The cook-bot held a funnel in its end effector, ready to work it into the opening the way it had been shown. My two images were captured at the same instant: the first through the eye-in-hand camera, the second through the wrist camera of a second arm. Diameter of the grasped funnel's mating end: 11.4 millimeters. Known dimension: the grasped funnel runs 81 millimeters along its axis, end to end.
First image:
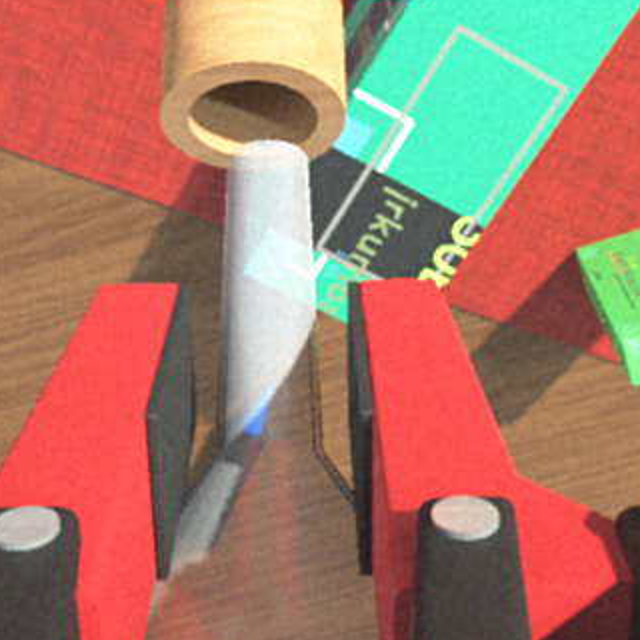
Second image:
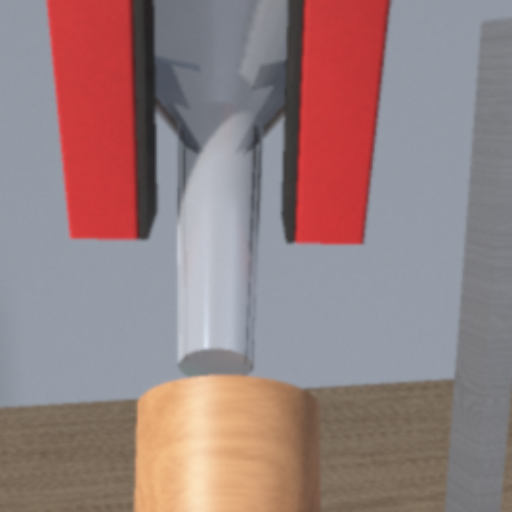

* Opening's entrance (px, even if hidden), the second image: [229, 408]

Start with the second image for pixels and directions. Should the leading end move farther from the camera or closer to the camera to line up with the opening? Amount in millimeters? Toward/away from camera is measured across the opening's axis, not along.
0.2 mm closer
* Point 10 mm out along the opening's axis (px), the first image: [253, 191]

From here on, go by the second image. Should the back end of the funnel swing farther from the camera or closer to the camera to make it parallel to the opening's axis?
Closer

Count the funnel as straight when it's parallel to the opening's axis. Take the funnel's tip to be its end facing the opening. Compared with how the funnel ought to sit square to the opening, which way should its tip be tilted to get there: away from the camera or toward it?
Away from the camera

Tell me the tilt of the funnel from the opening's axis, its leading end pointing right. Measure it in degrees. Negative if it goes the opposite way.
0
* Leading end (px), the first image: [267, 159]
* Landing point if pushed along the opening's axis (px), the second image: [215, 408]
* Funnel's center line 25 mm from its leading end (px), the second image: [219, 192]
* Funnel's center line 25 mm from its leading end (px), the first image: [268, 365]
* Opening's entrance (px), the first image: [253, 119]
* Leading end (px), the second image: [216, 366]
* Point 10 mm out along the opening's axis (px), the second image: [229, 331]
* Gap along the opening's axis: 5.5 mm
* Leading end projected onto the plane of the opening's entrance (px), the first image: [267, 120]
